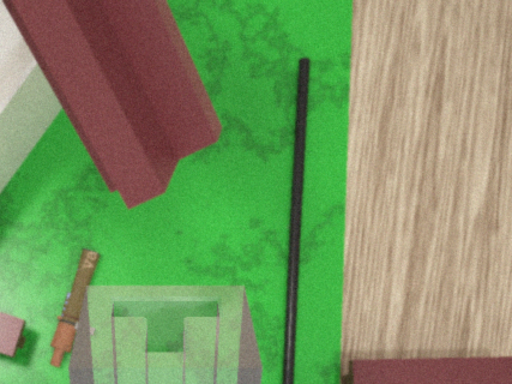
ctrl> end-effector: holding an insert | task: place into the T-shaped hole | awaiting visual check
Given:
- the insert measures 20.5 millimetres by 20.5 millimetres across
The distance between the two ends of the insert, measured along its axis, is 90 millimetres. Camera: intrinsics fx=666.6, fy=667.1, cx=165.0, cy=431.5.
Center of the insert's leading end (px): [158, 175]
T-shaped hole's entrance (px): [165, 322]
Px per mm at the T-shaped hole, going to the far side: 2.5
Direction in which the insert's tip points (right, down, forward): [0.46, 0.71, 0.53]
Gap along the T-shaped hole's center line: 28 mm
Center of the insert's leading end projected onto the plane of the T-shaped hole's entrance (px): [159, 327]
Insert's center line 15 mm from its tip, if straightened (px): [157, 72]

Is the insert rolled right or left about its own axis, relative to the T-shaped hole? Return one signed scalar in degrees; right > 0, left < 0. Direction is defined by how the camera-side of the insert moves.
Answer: -11.2

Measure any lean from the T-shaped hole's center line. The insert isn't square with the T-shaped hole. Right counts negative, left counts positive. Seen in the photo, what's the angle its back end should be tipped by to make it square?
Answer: -27.7°

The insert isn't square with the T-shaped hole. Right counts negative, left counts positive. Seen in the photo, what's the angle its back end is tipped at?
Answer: 27.7°

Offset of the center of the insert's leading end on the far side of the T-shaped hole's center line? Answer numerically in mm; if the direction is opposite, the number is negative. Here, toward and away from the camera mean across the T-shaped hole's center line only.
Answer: -2

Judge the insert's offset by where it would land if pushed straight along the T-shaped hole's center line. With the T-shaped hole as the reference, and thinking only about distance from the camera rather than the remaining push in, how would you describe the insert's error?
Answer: Closer to the camera than the target
